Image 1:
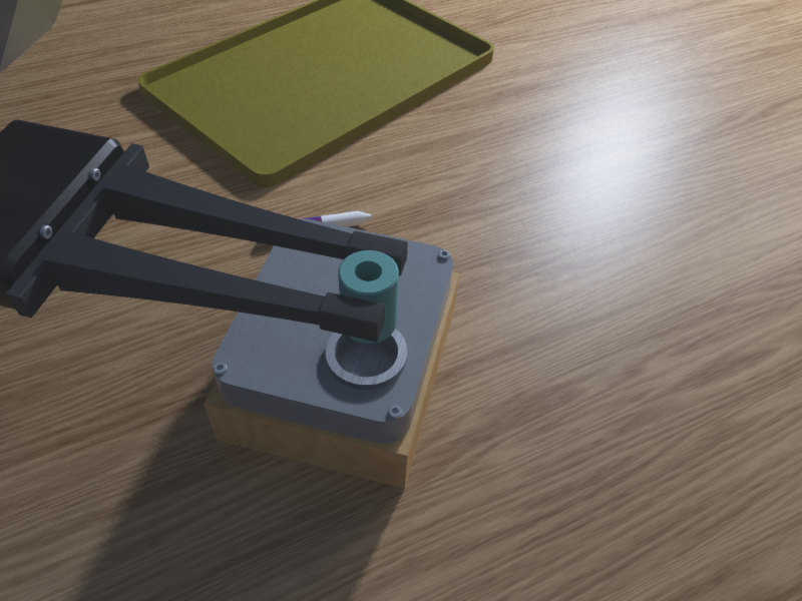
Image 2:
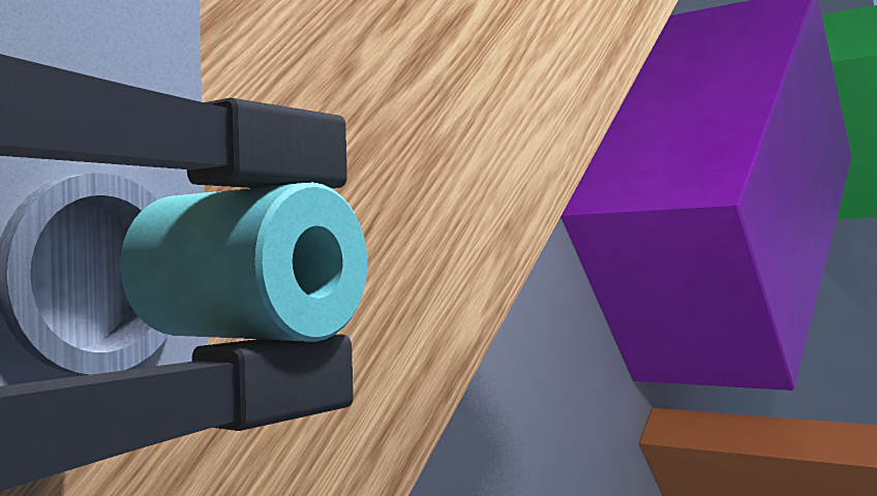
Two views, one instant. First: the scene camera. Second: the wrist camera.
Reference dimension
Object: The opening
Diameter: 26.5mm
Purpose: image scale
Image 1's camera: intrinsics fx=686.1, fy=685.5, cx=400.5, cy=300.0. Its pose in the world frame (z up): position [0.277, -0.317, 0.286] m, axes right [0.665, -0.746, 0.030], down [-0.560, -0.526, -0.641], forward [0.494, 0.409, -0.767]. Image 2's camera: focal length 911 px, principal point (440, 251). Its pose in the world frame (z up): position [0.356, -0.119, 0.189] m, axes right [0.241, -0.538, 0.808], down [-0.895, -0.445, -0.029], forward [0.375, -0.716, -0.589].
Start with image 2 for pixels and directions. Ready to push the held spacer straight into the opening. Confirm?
Yes. It's lined up and straight, so slide it straight in.
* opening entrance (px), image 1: (366, 350)
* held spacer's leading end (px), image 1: (368, 321)
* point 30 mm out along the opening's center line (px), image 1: (365, 304)
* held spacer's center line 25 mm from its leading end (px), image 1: (368, 279)
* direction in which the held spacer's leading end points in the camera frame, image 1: [-0.03, 0.64, 0.77]
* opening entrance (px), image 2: (105, 273)
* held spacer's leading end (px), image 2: (181, 265)
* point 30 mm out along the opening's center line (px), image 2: (224, 270)
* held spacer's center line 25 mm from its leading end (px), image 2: (294, 262)
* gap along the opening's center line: 19 mm
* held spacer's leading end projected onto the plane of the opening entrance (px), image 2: (109, 267)
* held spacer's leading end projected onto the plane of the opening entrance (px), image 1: (369, 349)
